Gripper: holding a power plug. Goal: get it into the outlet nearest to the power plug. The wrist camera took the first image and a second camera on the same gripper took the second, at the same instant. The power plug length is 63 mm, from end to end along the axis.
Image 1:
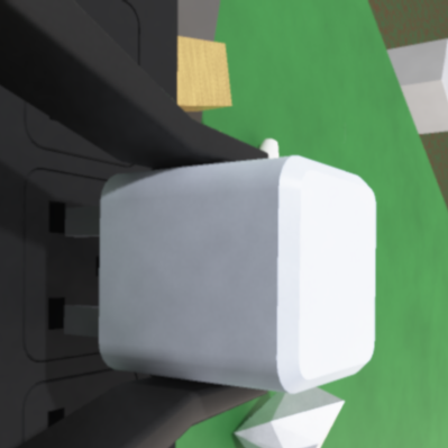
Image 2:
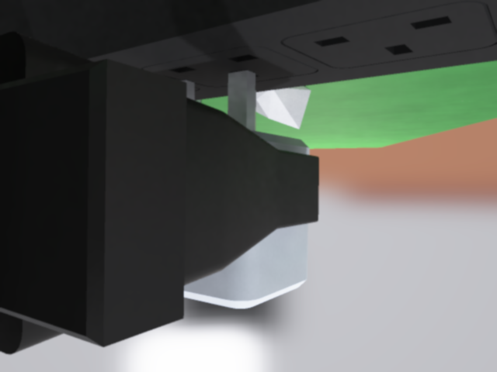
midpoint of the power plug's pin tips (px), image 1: (100, 271)
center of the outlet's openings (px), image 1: (87, 265)
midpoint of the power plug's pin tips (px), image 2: (230, 82)
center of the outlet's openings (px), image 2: (231, 70)
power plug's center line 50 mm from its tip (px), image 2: (228, 245)
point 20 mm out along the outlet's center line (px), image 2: (232, 136)
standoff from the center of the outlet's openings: 3 mm
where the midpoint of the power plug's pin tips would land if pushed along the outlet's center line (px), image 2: (230, 71)
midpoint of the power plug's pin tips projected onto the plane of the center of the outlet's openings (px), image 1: (90, 271)
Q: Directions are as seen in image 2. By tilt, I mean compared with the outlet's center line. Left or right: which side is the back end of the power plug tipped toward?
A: Left
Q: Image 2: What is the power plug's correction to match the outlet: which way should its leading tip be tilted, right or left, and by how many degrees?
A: Left, 2 degrees
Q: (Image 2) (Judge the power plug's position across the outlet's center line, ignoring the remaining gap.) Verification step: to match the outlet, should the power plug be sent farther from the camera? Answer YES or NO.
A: NO
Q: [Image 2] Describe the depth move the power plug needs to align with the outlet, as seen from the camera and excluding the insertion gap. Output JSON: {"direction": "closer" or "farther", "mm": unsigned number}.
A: {"direction": "closer", "mm": 2}
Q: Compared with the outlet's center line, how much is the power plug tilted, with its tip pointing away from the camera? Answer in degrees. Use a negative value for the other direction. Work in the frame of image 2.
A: 1
